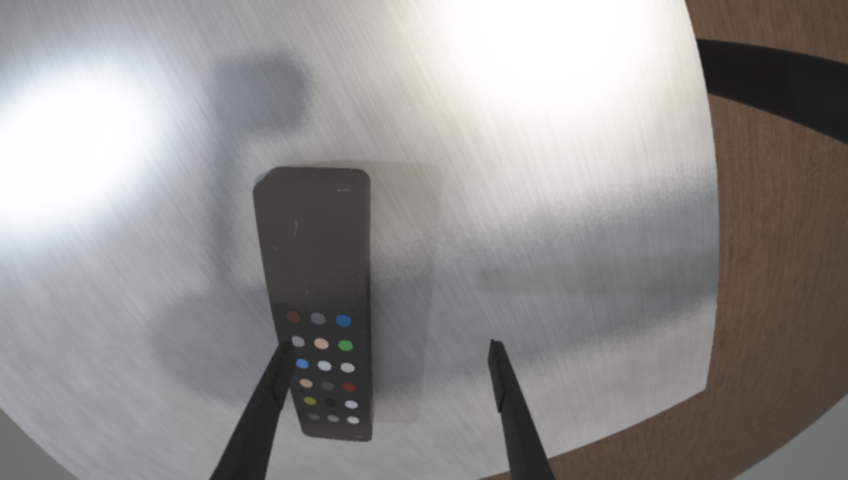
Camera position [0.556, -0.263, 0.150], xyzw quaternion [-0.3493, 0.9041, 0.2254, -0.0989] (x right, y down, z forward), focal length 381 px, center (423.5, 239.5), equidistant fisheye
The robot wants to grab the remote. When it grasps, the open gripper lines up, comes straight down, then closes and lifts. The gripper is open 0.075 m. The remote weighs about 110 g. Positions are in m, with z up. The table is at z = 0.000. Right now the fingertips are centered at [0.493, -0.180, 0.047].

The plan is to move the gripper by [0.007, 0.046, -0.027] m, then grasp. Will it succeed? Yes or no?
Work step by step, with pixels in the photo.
Open fingertips: [253, 349] and [399, 355]
Their height above the table: 0.021 m
Way in: clear.
Between the pads: nothing. They close 0.002 m short of it.
Answer: No
